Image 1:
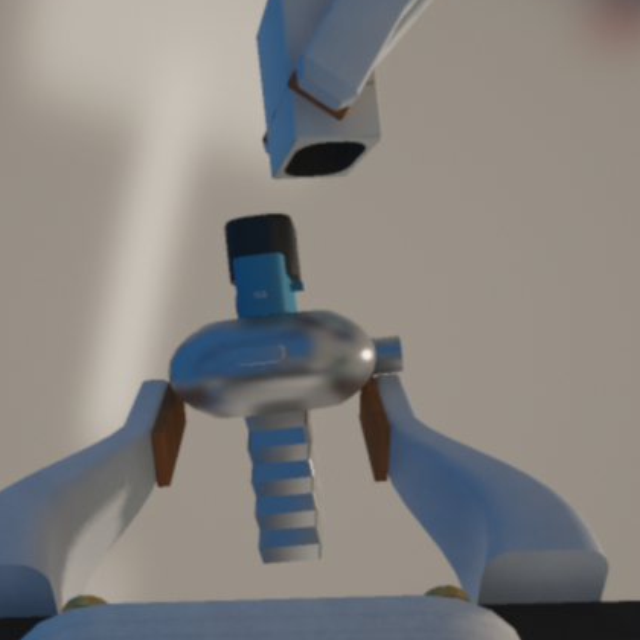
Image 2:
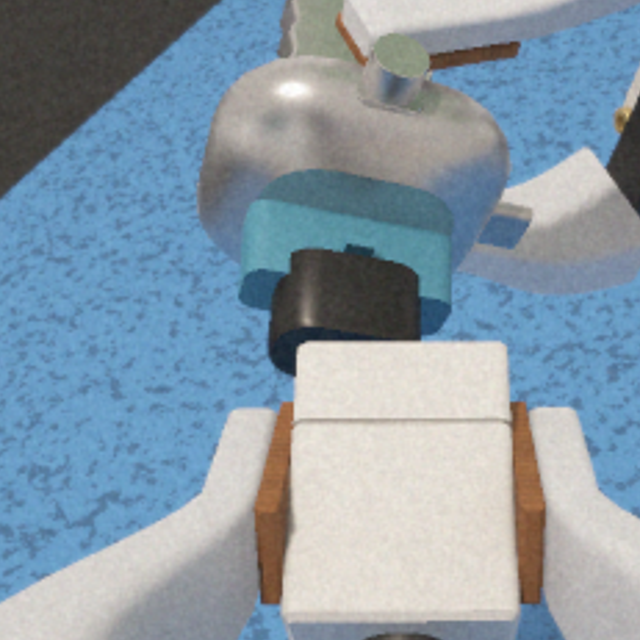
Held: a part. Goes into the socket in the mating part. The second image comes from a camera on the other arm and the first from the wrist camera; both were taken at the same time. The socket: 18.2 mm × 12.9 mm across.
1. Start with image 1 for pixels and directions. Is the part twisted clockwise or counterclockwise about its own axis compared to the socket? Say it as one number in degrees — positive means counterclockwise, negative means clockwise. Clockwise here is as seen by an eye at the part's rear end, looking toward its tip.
18
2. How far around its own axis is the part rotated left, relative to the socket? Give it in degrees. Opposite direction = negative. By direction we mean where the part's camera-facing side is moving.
18
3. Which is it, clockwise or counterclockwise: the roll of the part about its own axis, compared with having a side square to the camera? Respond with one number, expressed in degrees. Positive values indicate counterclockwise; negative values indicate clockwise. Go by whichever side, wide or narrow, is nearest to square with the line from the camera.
6
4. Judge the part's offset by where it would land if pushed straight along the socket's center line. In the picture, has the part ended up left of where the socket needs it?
Yes
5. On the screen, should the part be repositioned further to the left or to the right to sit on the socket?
It should be repositioned further to the right.
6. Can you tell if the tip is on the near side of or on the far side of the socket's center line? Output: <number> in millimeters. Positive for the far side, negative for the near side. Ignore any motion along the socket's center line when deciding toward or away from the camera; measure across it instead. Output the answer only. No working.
4.2
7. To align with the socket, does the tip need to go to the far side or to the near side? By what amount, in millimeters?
4.2 mm to the near side
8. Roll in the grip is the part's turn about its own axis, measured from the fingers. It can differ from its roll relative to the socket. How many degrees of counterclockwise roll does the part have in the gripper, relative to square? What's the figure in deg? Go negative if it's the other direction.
6
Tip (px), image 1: (260, 225)
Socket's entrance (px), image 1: (323, 160)
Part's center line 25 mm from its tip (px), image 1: (275, 356)
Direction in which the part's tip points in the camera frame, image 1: [-0.11, -0.99, 0.00]
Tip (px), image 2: (344, 358)
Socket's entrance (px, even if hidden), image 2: (403, 379)
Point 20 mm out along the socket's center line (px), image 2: (404, 228)
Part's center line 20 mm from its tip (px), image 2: (349, 224)
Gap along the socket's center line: 9.5 mm
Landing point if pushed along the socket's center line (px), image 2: (341, 430)
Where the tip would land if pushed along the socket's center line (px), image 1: (255, 175)
